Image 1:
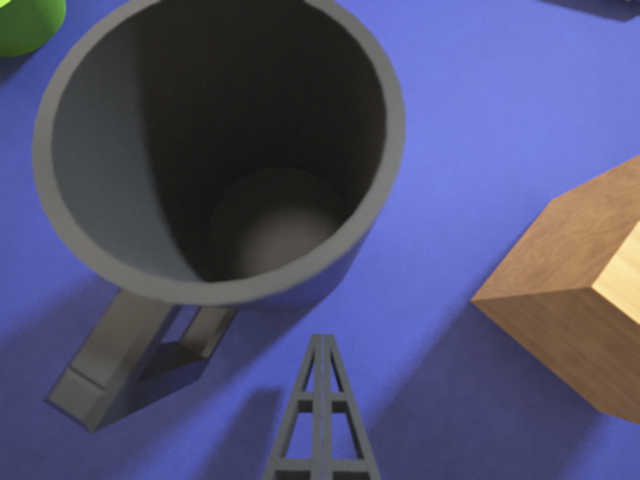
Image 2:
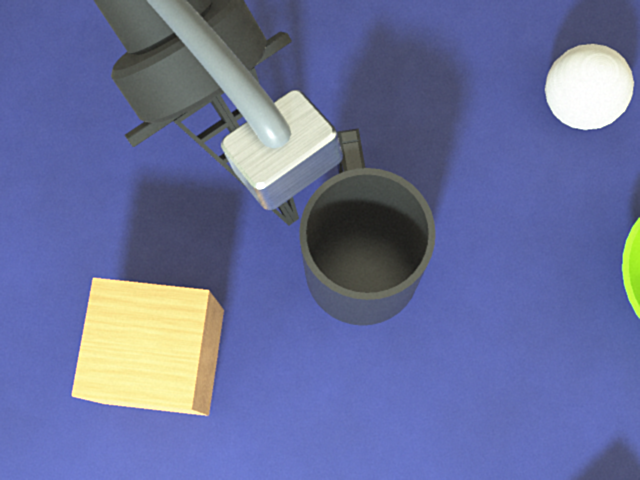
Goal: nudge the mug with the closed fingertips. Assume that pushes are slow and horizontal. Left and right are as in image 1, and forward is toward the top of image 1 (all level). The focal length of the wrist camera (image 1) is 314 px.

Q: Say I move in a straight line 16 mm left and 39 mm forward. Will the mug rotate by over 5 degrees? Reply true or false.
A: true

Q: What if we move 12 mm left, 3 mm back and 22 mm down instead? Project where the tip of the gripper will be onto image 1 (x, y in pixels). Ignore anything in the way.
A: (292, 342)

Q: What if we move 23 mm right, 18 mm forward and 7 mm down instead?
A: (382, 290)
